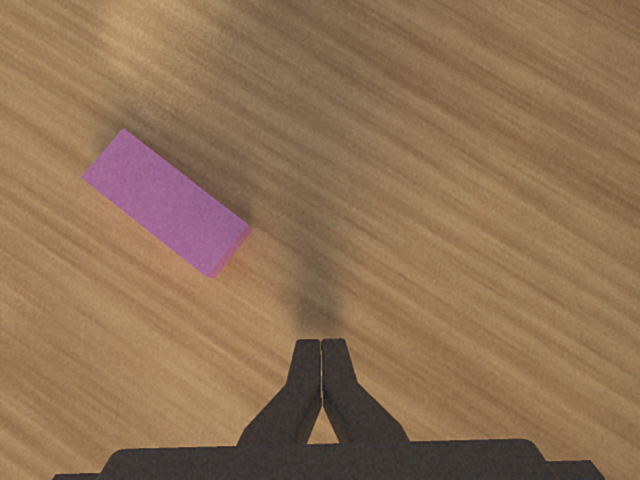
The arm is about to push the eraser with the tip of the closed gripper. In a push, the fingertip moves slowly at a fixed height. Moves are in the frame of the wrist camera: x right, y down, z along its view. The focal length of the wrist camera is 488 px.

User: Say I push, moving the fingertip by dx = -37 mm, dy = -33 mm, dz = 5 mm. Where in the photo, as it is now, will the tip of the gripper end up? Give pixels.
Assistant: (216, 255)

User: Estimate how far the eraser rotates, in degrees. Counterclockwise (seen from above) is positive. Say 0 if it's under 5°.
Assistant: 0

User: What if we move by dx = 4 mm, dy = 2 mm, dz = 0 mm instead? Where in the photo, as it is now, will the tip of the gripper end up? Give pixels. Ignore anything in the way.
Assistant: (332, 359)

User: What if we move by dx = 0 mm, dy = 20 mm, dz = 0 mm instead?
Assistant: (320, 410)
